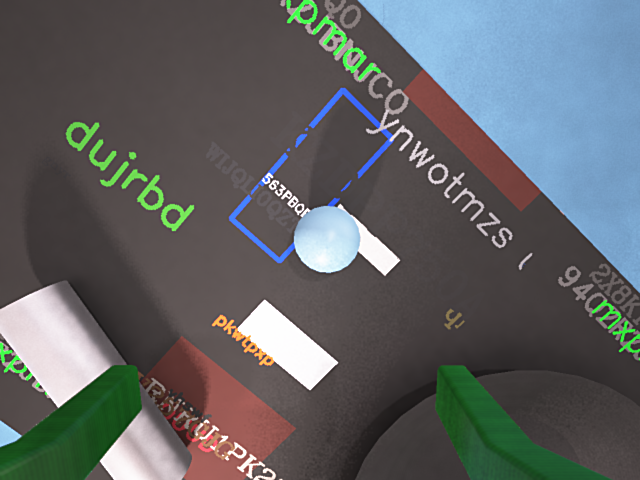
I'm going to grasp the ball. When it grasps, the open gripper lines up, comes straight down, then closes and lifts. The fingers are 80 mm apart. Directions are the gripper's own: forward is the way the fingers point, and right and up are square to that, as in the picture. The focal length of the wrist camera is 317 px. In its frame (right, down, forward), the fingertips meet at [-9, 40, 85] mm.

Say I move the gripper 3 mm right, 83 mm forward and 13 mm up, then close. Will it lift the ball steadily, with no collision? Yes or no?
No

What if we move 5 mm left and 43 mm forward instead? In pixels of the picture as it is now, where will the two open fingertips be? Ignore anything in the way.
[187, 321] and [386, 321]

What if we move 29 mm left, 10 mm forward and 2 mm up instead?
[61, 363] and [326, 363]

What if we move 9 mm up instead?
[135, 357] and [438, 357]

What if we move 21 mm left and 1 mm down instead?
[65, 391] and [359, 391]

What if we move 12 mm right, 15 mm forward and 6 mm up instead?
[204, 340] and [459, 340]

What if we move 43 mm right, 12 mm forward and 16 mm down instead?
[302, 411] and [557, 411]
